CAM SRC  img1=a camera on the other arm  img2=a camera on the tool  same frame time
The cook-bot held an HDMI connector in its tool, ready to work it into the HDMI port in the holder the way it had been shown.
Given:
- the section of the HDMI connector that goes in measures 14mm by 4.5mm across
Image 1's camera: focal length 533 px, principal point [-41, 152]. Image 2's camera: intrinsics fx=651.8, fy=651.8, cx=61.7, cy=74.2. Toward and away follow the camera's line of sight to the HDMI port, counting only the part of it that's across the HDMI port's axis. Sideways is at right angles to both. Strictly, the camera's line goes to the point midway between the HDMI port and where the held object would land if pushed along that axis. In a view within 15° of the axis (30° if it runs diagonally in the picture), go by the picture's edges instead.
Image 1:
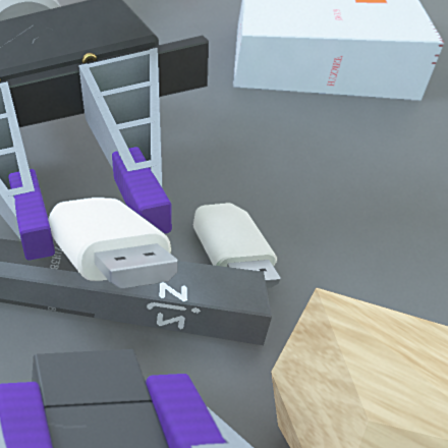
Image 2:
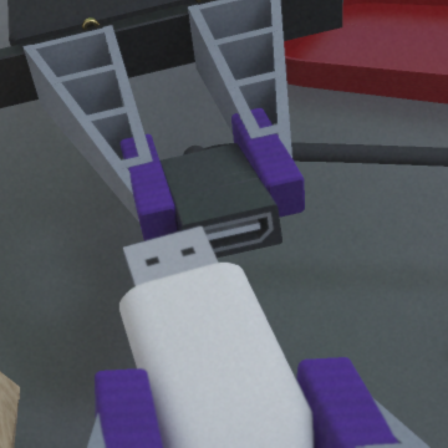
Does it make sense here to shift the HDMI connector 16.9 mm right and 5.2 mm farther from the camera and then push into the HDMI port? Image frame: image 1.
No. That move goes the wrong way. Tilt the HDMI connector's rear end 12 degrees right and 18 degrees closer to the camera, pivoting on its leading end. Turn it 2 degrees counterclockwise, as seen from its rear end. Shift the HDMI connector 16.9 mm left and 5.2 mm farther from the camera. Then slide it straight in.
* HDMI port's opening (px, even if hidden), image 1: [81, 366]
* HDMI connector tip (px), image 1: [144, 275]
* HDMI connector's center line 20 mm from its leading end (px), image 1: [106, 238]
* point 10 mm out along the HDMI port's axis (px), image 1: [70, 323]
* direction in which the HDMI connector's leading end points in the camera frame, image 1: [0.11, 0.22, -0.97]
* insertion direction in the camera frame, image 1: [0.04, 0.55, -0.83]
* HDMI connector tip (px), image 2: [162, 243]
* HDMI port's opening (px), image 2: [232, 234]
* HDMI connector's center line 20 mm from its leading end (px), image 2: [205, 352]
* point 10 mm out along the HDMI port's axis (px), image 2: [248, 266]
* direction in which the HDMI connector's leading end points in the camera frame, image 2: [-0.20, -0.62, 0.75]
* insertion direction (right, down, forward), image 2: [-0.03, -0.35, 0.94]
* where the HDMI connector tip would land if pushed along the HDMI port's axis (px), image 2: [151, 205]
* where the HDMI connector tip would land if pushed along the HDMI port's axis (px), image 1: [166, 326]
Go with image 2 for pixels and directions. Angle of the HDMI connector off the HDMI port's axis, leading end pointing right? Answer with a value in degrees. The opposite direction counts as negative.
-2
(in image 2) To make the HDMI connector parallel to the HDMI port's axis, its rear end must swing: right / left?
left
